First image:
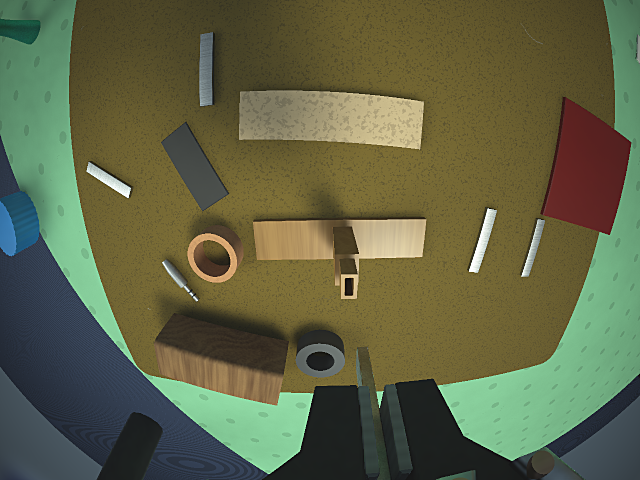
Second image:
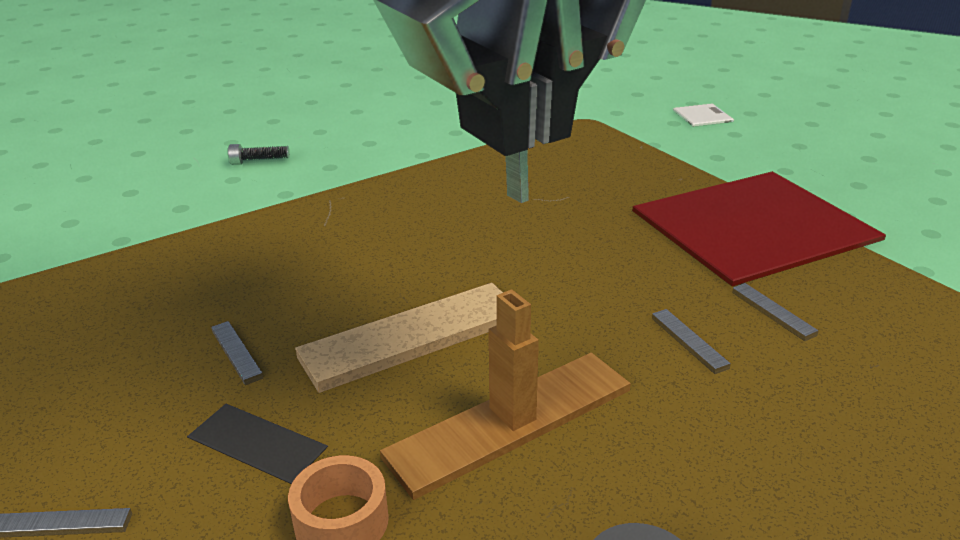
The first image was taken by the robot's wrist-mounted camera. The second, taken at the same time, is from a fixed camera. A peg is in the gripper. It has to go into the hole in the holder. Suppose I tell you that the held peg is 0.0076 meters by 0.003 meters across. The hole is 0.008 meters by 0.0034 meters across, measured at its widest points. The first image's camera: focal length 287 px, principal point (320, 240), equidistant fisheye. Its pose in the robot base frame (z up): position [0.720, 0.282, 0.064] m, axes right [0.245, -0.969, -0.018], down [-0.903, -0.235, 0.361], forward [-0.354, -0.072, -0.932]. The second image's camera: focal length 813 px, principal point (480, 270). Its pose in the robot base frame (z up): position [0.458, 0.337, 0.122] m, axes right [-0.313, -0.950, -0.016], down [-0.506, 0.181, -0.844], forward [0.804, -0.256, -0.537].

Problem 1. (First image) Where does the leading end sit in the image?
(361, 357)
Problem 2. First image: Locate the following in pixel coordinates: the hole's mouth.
(349, 287)
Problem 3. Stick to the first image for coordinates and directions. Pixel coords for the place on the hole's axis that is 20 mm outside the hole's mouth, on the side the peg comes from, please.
(353, 317)
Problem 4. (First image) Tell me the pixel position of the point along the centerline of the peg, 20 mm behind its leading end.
(370, 412)
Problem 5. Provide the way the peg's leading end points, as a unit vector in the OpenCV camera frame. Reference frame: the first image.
[0.02, -0.29, 0.96]
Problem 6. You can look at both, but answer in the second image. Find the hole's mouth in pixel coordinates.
(513, 299)
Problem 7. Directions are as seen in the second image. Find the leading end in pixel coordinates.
(517, 197)
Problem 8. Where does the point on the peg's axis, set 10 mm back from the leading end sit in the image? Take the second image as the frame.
(516, 167)
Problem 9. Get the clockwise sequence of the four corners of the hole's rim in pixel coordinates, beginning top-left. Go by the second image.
(502, 295), (510, 292), (524, 303), (516, 307)
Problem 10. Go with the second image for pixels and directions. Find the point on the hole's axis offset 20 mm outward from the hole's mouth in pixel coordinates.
(514, 248)
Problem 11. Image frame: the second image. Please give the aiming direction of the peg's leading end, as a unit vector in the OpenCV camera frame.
[0.06, 0.87, 0.48]
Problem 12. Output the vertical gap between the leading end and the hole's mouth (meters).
0.0382
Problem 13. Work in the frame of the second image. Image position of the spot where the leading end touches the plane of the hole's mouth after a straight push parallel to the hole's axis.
(516, 299)
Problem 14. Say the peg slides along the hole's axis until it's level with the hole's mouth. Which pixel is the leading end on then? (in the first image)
(351, 288)
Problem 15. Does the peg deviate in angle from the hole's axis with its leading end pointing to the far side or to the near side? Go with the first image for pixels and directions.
Far side
